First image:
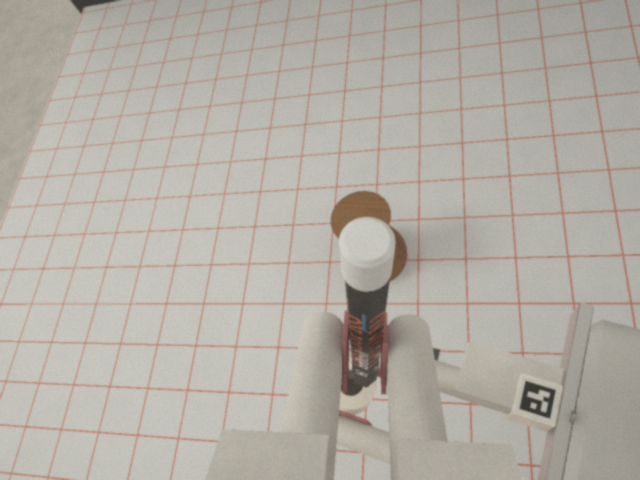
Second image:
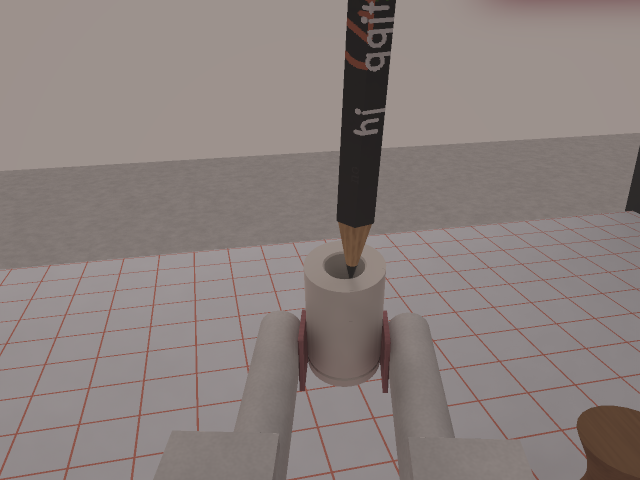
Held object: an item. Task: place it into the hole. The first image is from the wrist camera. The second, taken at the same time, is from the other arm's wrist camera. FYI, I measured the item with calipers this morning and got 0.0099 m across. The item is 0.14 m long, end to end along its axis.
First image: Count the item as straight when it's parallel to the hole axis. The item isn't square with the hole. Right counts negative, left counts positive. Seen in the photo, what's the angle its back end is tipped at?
1.5°
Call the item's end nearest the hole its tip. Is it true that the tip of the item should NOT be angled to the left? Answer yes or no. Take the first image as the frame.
no
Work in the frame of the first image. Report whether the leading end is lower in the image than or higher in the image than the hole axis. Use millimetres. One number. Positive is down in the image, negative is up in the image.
0.3
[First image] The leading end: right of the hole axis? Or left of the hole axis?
right
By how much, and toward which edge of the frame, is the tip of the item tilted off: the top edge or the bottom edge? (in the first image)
3.4° toward the bottom edge
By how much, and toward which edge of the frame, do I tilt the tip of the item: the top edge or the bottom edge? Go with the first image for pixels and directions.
3.4° toward the top edge
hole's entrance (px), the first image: (351, 382)
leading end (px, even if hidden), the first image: (364, 383)
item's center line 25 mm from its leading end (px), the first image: (364, 371)
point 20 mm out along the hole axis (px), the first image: (351, 376)
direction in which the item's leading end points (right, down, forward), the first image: [0.07, 0.42, 0.90]
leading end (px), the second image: (350, 277)
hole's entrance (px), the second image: (344, 264)
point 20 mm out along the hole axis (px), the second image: (345, 198)
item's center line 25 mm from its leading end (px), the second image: (357, 188)
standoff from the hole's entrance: 0.2 mm
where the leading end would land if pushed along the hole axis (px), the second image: (350, 277)
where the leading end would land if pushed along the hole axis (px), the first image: (364, 383)
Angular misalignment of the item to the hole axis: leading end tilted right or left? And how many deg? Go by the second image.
2.6° left
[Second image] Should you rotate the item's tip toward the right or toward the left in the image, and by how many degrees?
Toward the right, 2.6°
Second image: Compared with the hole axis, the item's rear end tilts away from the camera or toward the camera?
away
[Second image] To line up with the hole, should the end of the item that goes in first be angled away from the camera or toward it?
away
